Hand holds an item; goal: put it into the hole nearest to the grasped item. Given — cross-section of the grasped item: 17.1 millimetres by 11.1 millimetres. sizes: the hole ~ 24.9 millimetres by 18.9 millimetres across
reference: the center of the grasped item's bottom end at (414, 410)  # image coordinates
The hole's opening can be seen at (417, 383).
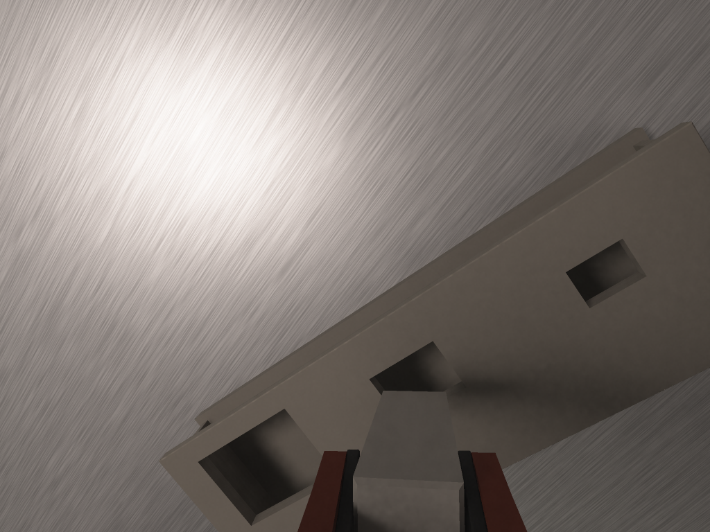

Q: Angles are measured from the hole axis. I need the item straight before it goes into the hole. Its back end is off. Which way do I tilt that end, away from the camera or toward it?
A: Away from the camera.
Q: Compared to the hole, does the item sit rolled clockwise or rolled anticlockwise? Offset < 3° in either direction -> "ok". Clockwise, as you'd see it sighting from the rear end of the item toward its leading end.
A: Clockwise
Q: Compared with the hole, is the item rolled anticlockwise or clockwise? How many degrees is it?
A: Clockwise, 33°
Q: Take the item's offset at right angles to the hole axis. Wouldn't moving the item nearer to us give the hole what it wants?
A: No
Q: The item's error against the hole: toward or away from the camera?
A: Toward
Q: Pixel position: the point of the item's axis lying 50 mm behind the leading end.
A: (409, 498)
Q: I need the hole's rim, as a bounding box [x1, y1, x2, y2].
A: [369, 341, 466, 422]
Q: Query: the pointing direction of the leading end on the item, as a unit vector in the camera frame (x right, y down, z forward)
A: [0.15, 0.02, 0.99]
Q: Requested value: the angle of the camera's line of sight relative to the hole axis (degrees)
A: 28°
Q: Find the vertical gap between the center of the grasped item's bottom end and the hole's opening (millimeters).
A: 21 mm
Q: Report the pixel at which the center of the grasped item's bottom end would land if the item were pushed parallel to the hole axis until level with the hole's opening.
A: (415, 374)
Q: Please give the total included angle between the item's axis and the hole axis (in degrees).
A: 15°
